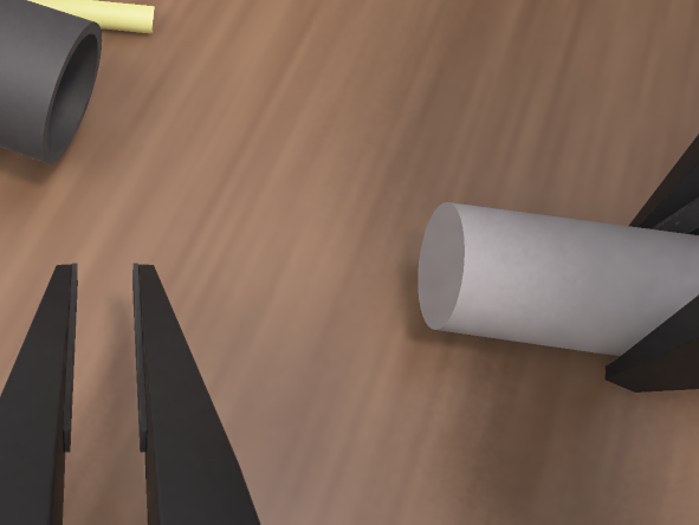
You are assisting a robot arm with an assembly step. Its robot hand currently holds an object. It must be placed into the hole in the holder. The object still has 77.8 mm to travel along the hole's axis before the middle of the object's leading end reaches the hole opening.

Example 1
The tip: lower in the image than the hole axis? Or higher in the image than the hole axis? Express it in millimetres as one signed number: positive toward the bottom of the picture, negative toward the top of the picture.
8.3
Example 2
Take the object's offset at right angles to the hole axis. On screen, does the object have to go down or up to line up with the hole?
Up
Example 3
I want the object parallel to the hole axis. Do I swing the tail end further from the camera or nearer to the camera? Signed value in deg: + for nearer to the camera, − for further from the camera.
7
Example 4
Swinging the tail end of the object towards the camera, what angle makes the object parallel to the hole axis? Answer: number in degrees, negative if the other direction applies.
7
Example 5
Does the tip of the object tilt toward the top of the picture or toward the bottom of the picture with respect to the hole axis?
down
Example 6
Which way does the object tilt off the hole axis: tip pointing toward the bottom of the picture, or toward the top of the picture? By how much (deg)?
down, 12 deg
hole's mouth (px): (73, 94)
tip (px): (439, 265)
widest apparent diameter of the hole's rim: 126 px
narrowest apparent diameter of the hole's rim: 31 px
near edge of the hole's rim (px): (58, 87)
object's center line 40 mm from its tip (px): (659, 295)
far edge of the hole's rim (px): (87, 100)
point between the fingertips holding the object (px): (623, 312)
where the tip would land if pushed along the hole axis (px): (60, 132)
